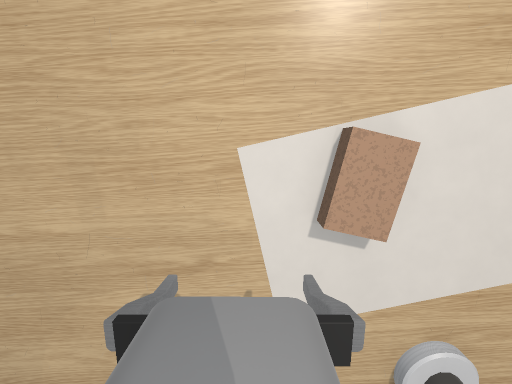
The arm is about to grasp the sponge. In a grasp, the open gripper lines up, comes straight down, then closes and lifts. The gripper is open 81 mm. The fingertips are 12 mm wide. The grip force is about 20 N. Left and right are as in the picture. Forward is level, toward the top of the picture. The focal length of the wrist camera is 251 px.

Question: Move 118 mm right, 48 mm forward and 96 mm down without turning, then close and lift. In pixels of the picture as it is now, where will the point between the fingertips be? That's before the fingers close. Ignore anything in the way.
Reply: (365, 185)

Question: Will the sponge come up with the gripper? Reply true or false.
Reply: true
